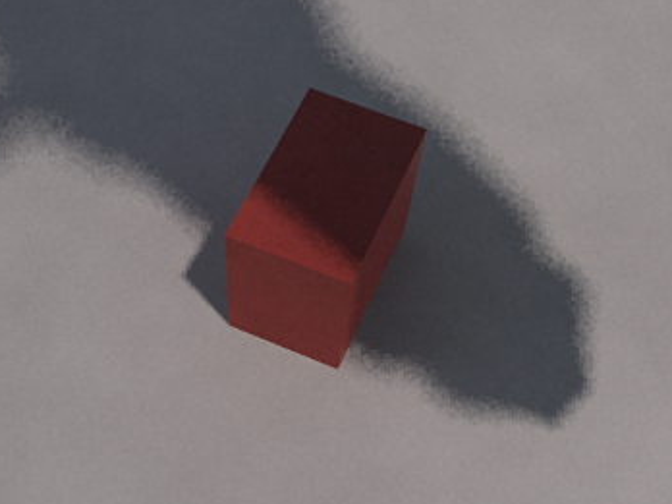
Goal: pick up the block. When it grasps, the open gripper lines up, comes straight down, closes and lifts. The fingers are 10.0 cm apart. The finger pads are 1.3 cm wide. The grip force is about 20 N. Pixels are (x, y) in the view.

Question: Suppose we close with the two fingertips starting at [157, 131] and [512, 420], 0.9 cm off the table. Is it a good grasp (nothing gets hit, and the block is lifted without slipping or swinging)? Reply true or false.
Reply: true
